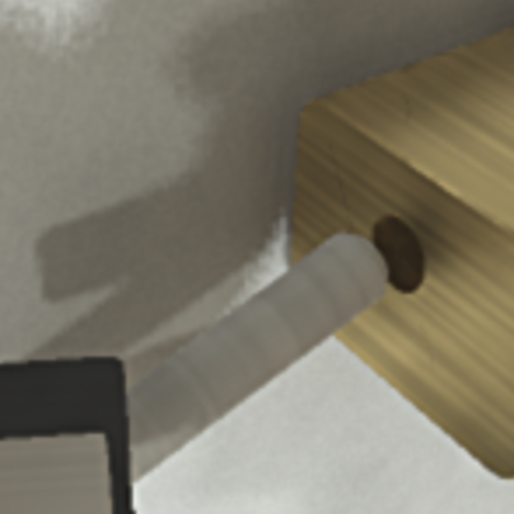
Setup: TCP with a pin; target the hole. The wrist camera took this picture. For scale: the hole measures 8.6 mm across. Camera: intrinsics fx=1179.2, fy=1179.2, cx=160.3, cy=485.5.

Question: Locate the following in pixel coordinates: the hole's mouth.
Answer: (397, 254)
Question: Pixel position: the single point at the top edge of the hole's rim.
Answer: (382, 215)
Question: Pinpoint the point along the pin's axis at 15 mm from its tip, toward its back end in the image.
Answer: (256, 342)
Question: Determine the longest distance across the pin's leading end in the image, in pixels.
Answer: 51
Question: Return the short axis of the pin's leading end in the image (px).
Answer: 19
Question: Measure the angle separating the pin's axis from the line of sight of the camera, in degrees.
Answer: 69
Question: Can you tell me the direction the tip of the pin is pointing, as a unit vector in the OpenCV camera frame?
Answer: [0.79, -0.60, 0.11]
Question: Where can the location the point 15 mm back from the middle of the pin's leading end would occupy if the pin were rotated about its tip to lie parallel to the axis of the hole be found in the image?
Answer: (249, 309)
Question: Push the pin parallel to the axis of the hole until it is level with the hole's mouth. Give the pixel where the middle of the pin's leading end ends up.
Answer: (395, 247)
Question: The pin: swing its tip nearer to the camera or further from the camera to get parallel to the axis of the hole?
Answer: further
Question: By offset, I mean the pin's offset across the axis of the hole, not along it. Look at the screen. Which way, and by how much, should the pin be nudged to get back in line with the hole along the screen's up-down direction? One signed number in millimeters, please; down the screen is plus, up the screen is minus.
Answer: +1 mm
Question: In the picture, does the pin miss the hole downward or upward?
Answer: It misses upward in the picture.
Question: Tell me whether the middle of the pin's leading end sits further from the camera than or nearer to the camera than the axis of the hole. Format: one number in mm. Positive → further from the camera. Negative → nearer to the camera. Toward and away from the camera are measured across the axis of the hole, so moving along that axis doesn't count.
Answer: 0
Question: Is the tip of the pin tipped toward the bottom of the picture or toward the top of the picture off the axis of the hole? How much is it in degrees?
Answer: 13° up
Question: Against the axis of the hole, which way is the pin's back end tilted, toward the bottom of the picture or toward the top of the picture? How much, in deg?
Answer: 13° down
